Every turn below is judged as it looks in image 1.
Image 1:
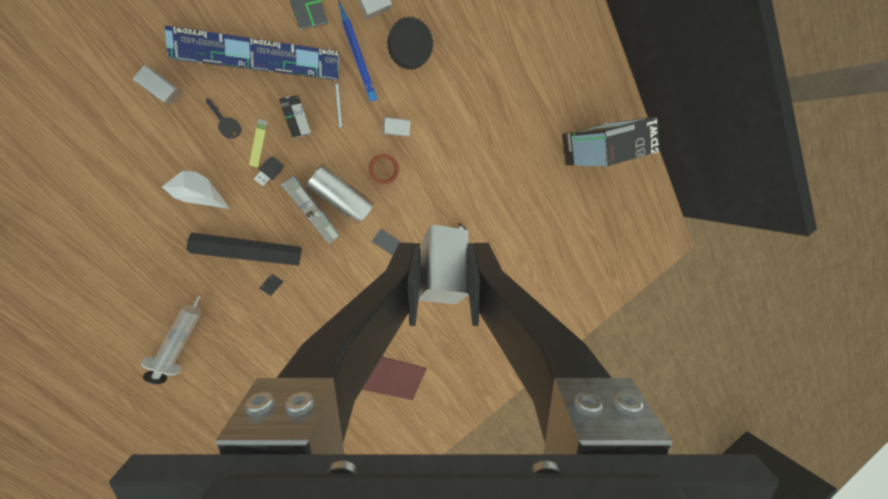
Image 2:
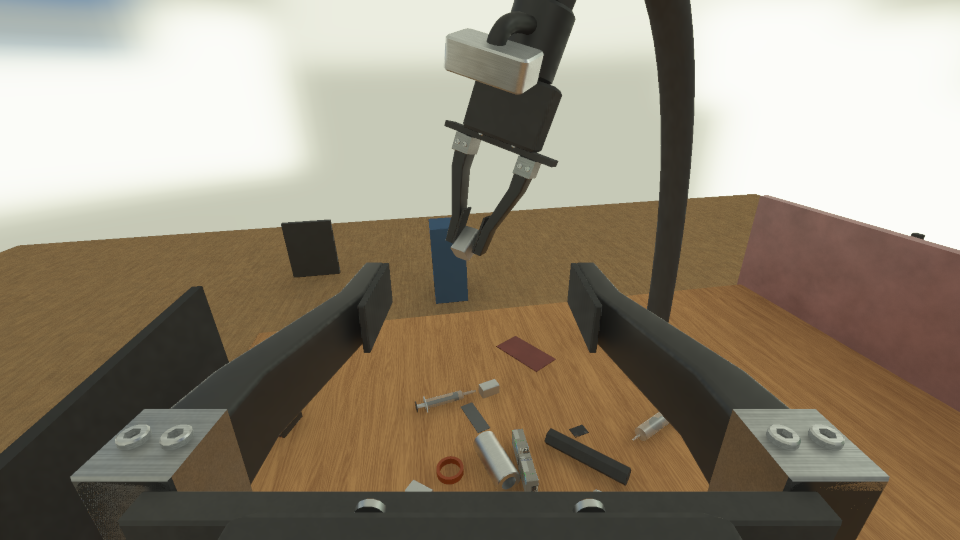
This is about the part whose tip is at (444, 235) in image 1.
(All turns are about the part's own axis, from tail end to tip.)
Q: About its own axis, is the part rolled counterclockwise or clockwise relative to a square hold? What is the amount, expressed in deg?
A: 16° clockwise
